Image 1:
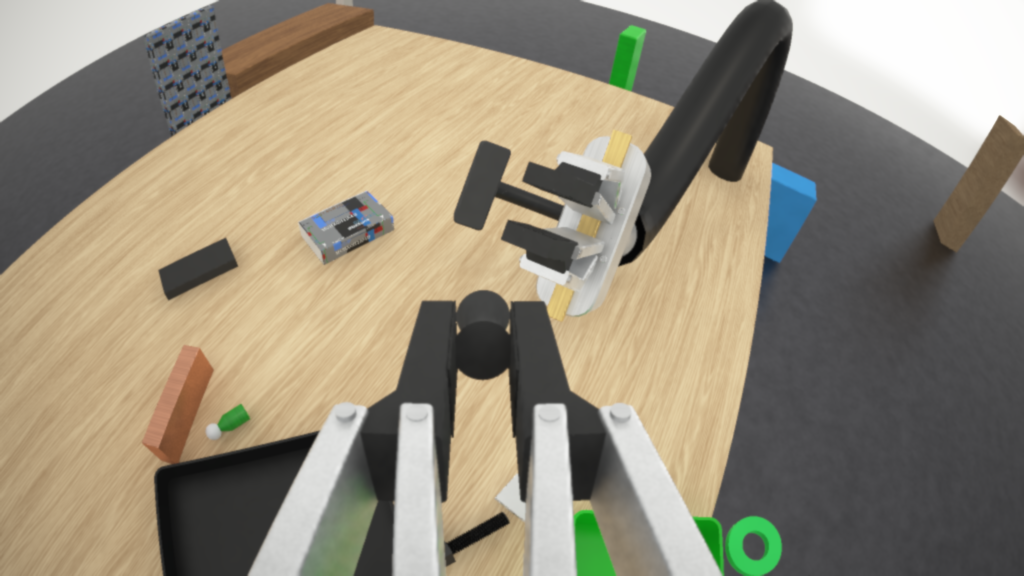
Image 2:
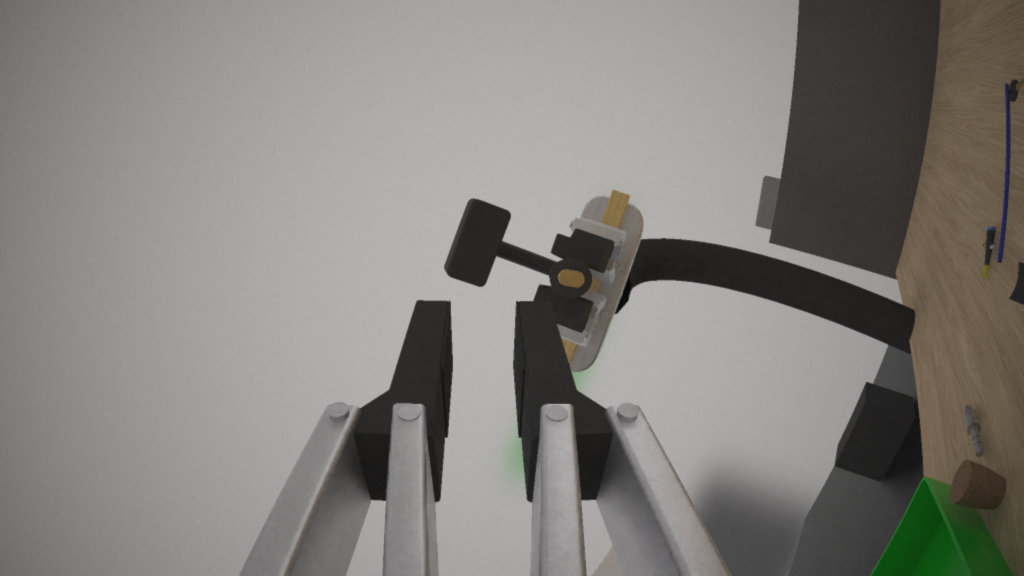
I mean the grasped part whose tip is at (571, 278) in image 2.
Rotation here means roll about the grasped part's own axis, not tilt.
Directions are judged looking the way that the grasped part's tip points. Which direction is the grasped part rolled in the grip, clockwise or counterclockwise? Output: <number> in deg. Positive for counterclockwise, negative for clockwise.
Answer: -9.5
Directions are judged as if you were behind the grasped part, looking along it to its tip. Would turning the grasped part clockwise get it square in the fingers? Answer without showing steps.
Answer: no
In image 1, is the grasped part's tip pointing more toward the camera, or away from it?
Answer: away
